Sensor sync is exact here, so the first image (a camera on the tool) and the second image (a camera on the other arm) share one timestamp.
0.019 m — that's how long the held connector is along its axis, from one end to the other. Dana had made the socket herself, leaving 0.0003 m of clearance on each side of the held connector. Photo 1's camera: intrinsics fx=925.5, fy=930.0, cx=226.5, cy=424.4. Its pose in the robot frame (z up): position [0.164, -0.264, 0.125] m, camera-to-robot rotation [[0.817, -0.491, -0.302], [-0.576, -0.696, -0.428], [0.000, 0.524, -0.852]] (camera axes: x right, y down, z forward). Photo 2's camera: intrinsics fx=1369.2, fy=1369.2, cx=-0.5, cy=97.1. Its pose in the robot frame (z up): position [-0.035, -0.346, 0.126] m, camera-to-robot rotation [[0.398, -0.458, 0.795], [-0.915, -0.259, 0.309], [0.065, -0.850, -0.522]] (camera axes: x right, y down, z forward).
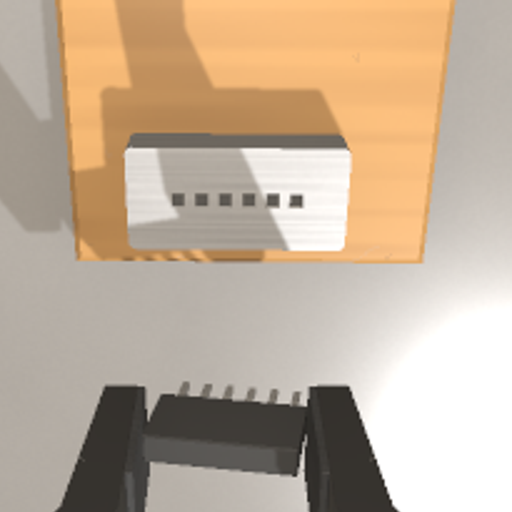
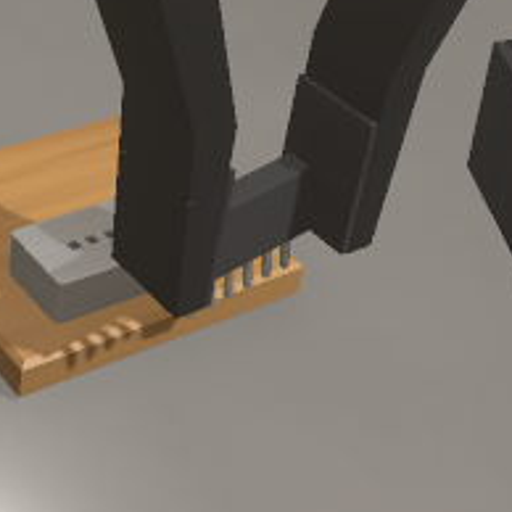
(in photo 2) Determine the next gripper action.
Tilt the held connector's tail end 8° right and 6° farther from the camera, pivoting on its leading end. Move the held connector 19.5 mm left and 19.6 mm farther from the camera. Then push it straight in.
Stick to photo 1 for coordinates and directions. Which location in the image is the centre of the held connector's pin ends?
(241, 389)
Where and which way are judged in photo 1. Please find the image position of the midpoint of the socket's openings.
(237, 200)
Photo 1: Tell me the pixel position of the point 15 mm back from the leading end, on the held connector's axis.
(224, 439)
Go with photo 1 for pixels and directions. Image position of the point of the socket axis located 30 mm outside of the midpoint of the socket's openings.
(239, 280)
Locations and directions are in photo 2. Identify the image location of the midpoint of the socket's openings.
(119, 230)
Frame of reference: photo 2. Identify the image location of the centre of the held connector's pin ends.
(238, 290)
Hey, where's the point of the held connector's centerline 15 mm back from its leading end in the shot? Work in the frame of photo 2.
(239, 213)
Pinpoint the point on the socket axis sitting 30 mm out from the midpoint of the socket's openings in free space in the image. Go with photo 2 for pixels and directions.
(140, 72)
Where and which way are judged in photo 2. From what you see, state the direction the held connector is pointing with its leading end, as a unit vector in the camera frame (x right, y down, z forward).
[0.09, 0.80, 0.59]
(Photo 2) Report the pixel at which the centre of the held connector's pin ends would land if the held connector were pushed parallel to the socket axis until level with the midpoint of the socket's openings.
(230, 329)
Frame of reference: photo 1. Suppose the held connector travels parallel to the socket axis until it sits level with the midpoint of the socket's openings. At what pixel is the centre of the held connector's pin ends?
(240, 366)
